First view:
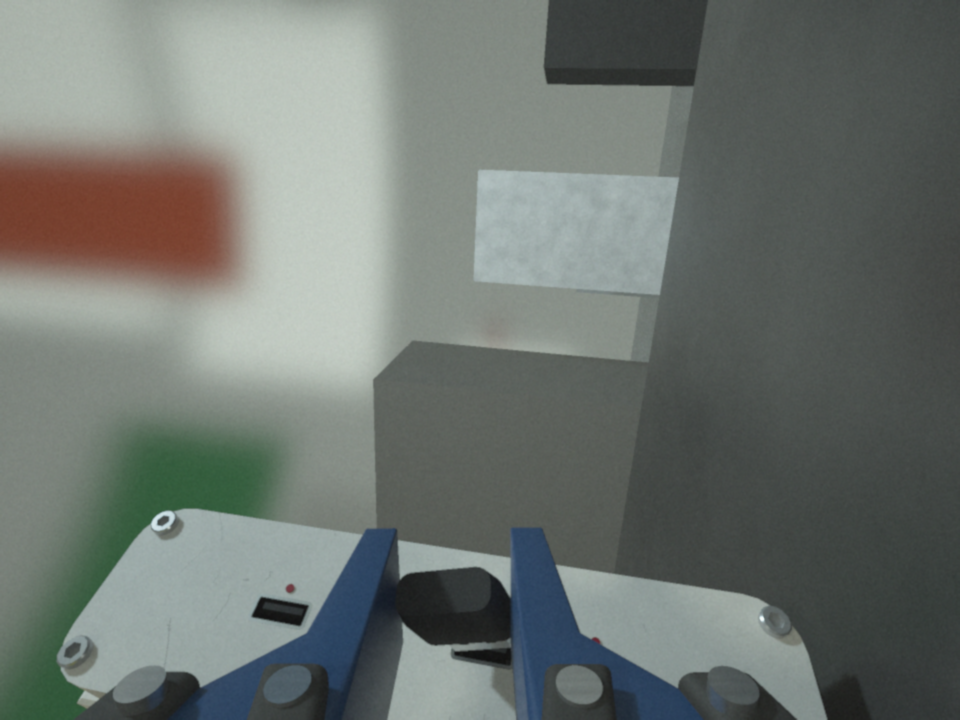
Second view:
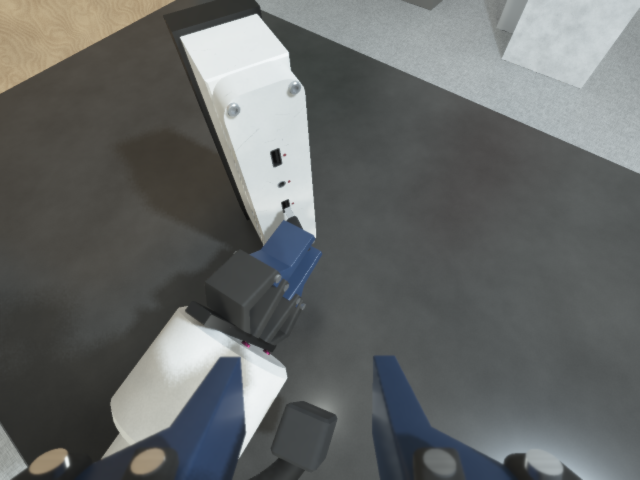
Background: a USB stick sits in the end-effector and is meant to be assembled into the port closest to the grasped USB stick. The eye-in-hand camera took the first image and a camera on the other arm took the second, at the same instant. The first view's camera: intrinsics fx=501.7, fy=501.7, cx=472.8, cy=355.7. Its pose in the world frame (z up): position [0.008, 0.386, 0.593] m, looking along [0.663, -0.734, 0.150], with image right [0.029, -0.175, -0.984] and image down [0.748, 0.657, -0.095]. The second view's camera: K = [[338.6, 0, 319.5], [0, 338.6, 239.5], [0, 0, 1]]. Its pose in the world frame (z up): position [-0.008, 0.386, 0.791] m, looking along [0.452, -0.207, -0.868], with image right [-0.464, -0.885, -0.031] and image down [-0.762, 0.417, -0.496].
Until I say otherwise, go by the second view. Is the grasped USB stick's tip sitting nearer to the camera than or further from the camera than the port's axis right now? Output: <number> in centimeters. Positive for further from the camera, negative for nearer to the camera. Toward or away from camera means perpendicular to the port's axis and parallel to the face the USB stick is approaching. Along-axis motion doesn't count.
0.00
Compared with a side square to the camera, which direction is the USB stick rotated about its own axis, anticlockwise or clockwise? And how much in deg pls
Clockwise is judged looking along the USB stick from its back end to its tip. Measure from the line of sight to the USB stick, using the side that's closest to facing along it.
anticlockwise, 4°
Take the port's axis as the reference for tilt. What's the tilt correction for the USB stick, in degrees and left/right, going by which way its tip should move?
6° left
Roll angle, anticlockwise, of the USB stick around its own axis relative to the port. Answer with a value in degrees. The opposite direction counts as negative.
10
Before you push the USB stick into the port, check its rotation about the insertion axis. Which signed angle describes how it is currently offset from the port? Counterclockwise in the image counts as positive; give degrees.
+10°
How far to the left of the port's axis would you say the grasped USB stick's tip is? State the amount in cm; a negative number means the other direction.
0.00
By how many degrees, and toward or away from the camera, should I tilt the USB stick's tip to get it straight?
12 degrees, toward the camera.
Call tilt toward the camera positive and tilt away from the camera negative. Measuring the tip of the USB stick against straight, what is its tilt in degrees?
-12°
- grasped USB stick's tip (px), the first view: (483, 637)
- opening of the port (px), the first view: (483, 648)
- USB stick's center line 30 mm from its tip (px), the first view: (442, 591)
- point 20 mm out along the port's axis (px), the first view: (482, 610)
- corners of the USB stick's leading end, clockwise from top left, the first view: (455, 627), (511, 622), (512, 647), (454, 651)
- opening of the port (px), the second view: (286, 206)
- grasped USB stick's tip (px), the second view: (290, 213)
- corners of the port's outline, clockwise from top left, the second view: (281, 202), (288, 199), (290, 209), (284, 212)
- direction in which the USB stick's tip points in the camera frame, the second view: [-0.32, -0.71, 0.63]
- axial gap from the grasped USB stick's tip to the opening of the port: 0.67 cm
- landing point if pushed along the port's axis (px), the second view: (286, 206)
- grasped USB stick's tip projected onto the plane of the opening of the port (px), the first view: (483, 648)
